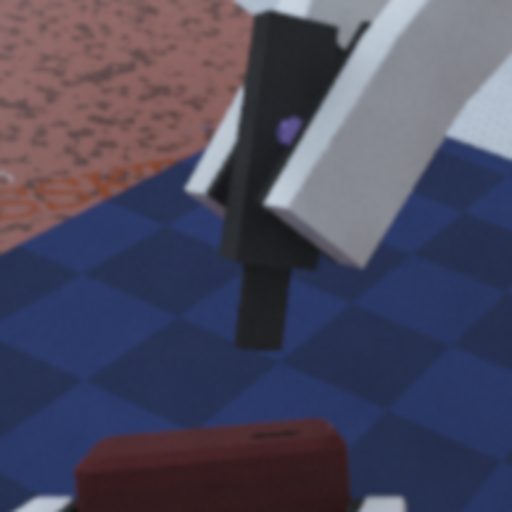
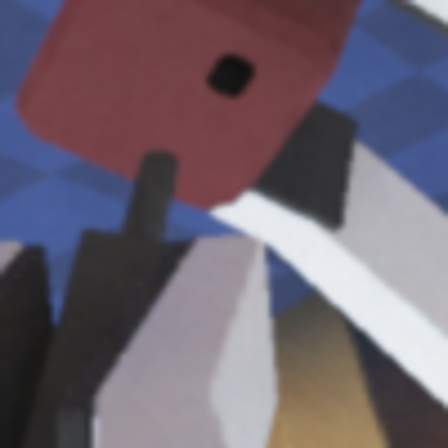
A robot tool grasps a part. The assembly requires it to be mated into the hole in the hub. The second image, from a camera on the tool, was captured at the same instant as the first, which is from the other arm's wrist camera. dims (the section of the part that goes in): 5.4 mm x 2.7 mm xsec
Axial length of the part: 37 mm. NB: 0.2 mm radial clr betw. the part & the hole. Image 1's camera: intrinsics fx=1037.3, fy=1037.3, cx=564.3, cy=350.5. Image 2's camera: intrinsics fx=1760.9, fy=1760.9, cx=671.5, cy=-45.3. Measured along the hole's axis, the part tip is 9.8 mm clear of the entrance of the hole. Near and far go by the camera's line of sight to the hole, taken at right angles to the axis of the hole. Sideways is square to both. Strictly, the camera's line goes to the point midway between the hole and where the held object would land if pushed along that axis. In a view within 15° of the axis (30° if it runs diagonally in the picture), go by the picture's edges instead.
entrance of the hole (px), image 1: x=274, y=434
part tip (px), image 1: x=258, y=348
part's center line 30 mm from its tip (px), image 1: x=289, y=82
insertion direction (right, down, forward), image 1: [0.05, 1.00, 0.07]
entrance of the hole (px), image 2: x=230, y=76
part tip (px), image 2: x=158, y=173
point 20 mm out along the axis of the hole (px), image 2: x=134, y=294
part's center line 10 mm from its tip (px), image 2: x=129, y=280
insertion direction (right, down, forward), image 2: [0.16, -0.71, 0.69]
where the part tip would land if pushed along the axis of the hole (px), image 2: x=204, y=72
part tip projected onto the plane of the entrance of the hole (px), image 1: x=264, y=433
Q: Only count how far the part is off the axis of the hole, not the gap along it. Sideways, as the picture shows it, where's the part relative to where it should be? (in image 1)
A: Too far left
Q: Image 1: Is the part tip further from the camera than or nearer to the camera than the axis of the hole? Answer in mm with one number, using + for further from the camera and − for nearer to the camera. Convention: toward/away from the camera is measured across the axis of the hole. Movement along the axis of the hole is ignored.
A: 1.8
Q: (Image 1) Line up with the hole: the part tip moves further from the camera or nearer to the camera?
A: nearer
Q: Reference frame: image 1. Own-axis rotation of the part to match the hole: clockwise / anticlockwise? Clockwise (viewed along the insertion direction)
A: clockwise
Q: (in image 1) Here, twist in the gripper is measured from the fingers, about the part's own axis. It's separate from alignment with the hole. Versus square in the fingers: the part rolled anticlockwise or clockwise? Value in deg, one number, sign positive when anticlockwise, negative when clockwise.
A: -17
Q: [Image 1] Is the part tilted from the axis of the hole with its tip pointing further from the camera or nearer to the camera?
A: further
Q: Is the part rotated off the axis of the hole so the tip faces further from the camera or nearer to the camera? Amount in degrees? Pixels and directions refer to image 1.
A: further, 6°
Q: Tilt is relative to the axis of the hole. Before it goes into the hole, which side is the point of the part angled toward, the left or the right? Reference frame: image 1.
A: It's angled toward the left.
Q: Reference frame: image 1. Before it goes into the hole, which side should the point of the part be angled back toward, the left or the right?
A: It should be angled back toward the right.
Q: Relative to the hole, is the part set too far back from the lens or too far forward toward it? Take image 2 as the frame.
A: Too far back from the lens, 0.9 mm.
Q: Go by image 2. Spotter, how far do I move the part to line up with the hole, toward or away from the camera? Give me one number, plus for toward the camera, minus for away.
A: +0.9 mm
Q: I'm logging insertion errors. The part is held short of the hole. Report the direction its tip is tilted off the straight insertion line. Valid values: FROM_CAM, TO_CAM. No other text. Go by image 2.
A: FROM_CAM
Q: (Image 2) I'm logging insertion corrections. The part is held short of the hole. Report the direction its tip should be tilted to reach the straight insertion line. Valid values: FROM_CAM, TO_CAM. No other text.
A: TO_CAM
